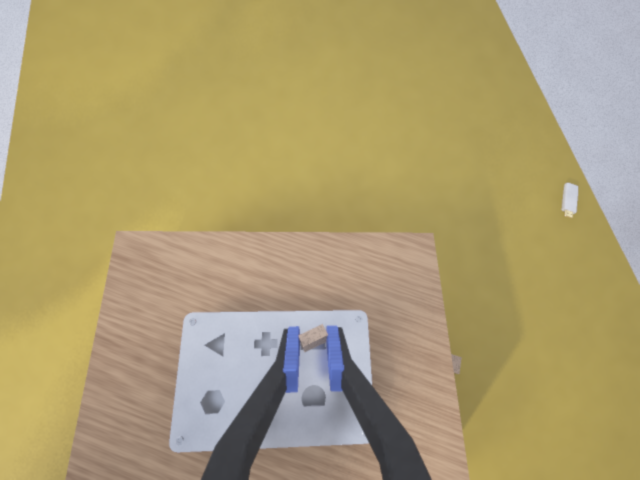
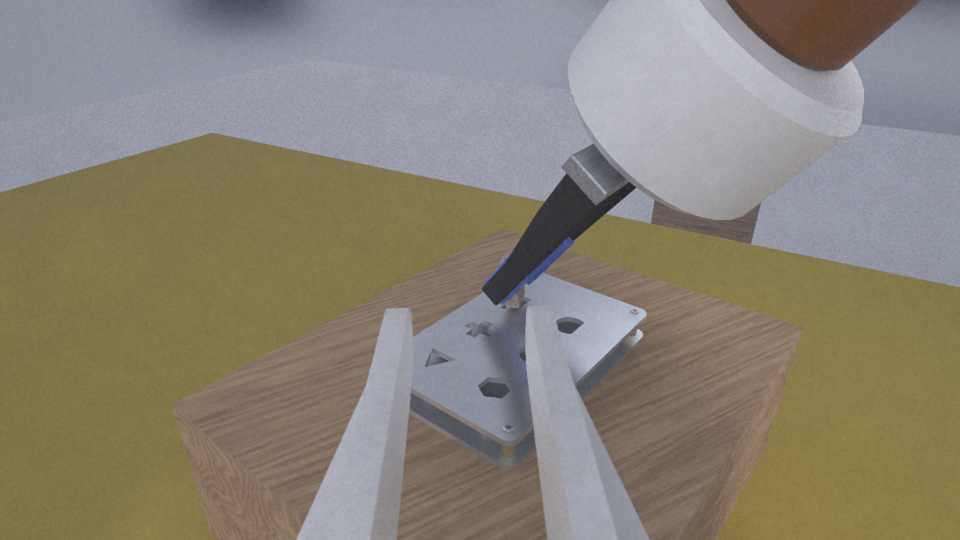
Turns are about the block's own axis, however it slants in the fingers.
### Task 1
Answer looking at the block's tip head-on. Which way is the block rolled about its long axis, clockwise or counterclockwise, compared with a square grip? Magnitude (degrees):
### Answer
24 degrees clockwise
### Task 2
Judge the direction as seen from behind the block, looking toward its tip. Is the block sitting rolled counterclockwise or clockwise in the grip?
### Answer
counterclockwise
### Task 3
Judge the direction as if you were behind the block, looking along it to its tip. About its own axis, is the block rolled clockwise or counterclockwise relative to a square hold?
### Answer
counterclockwise
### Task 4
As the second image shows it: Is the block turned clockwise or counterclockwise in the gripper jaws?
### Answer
counterclockwise
